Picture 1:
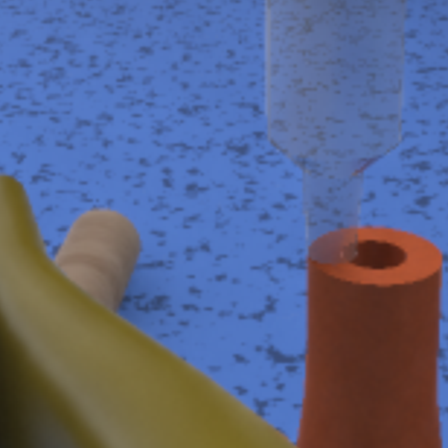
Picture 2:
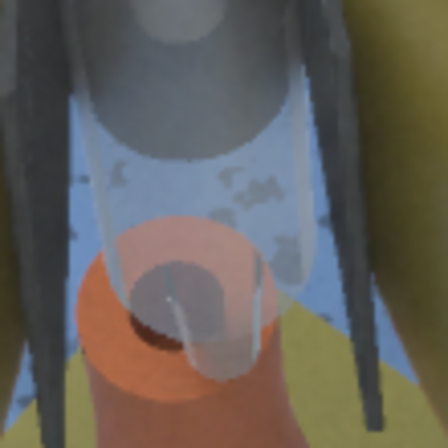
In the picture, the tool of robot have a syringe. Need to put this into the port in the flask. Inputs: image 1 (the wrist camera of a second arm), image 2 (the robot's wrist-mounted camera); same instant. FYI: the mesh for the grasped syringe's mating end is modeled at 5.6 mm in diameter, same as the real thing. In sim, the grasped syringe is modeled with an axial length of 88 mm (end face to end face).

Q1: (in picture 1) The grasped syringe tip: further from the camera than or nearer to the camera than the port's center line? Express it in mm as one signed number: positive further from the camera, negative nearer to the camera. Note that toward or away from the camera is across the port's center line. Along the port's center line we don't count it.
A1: -1.2
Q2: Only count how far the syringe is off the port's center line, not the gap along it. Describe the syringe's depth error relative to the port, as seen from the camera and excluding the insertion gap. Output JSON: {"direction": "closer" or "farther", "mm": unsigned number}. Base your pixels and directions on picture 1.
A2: {"direction": "closer", "mm": 1.2}
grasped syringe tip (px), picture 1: (331, 253)
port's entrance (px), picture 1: (374, 254)
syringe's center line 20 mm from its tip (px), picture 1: (334, 50)
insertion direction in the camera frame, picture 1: [0.08, 0.94, 0.34]
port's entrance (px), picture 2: (176, 305)
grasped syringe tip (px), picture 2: (222, 345)
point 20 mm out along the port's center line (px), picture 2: (149, 128)
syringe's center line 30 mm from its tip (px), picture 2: (187, 65)
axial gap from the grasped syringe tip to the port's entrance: 0.5 mm
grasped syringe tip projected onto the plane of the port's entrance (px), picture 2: (223, 348)
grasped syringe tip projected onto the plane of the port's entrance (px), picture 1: (331, 257)
